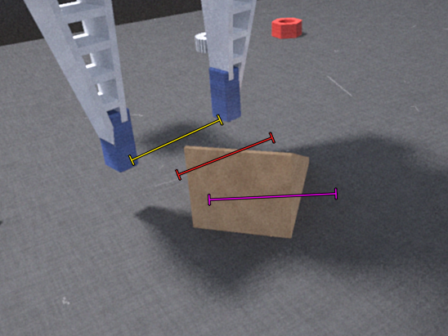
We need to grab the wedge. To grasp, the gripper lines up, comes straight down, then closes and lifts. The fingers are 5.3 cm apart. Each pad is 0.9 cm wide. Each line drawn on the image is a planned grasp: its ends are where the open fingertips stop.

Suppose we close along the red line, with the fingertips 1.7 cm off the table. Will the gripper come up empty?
Yes
